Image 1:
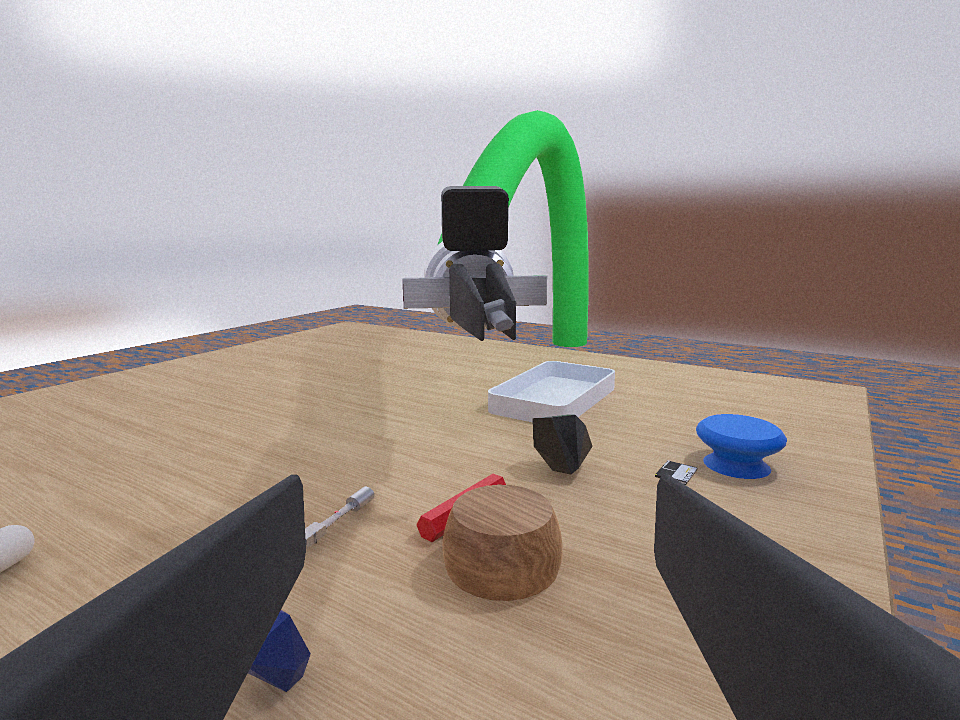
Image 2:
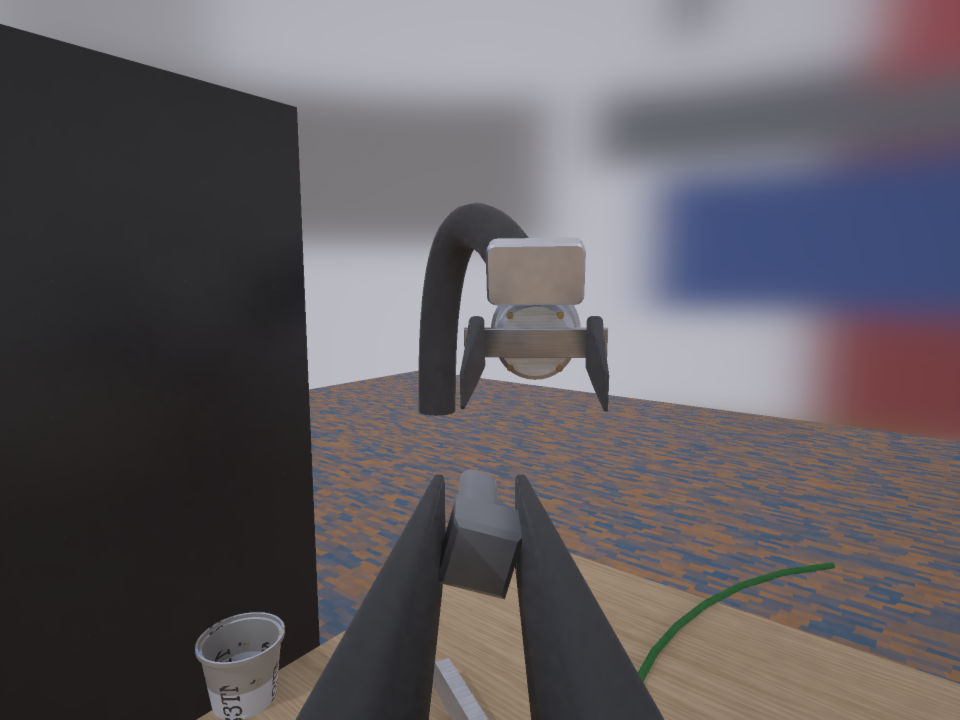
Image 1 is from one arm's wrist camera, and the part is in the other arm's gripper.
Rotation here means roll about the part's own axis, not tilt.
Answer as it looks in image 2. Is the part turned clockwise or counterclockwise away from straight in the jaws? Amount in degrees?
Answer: 16 degrees clockwise
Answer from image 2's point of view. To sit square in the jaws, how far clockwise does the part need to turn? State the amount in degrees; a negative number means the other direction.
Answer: -16
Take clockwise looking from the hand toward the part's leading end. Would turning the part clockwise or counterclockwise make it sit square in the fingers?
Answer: counterclockwise
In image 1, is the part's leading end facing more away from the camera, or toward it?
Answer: toward
